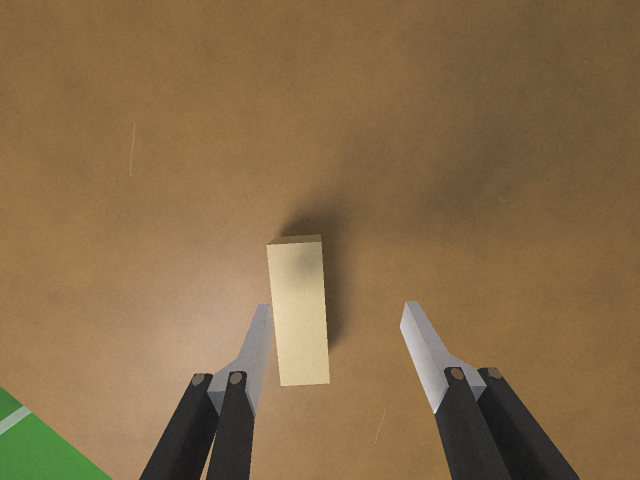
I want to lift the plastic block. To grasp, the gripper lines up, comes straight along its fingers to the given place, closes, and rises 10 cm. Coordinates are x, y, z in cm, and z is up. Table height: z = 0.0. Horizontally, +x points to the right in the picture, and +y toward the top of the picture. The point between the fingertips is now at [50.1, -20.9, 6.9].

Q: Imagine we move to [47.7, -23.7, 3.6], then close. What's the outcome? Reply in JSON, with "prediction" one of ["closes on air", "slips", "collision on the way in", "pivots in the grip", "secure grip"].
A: {"prediction": "secure grip"}

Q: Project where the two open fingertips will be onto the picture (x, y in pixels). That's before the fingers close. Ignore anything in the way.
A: [250, 330] and [353, 328]

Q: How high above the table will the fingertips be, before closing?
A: 3.6 cm
